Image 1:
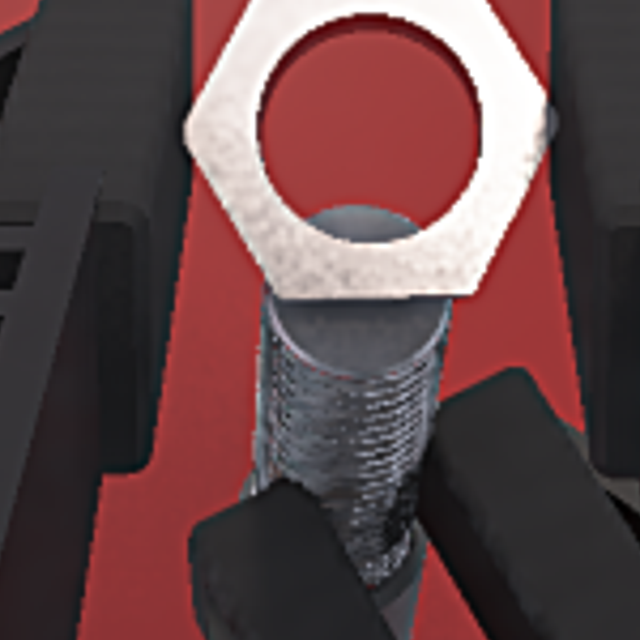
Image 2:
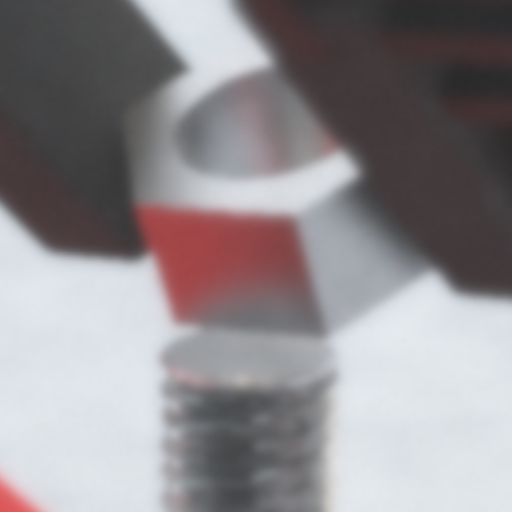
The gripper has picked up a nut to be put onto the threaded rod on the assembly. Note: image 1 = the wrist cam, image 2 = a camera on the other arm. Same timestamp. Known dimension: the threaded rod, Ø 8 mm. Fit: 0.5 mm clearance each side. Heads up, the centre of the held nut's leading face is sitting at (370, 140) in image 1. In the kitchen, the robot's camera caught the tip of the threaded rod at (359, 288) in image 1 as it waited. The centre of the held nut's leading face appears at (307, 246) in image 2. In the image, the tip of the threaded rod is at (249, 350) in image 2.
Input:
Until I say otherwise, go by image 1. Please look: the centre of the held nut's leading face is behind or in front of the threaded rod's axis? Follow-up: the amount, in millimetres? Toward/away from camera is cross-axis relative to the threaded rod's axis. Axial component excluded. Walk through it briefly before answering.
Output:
Image 1: leading end at (370, 140), threaded rod at (359, 288)
Image 2: leading end at (307, 246), threaded rod at (249, 350)
Let g be the gap along the axis, d the offset away from image 1's camera, and s the offset to the right in image 1
s ≈ -0.2 mm
In image 1 it looks 5.9 mm out along the axis: 0.42 g + 0.91 d = 5.9
In image 2 it looks 4.6 mm out along the axis: 0.95 g + 0.26 d - 0.17 s = 4.6
Solving: g = 3.5 mm, d = 4.9 mm
Answer: behind, 4.9 mm
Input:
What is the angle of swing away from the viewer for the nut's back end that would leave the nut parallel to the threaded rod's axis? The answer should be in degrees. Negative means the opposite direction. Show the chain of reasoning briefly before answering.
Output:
If it were straight, the nut would be seen about 28° from end-on
It's seen about 4° from end-on
Its back end leans 28 - 4 = 24° toward the viewer, so its leading end points away from the viewer
Answer: 24
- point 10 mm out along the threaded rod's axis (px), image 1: (371, 175)
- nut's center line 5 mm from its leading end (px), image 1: (370, 130)
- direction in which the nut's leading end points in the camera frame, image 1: [0.02, 0.25, 0.97]
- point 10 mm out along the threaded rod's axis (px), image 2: (249, 123)
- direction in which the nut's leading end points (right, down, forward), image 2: [0.23, 0.78, 0.58]
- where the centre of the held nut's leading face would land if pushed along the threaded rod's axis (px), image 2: (307, 321)
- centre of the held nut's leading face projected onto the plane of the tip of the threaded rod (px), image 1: (365, 178)
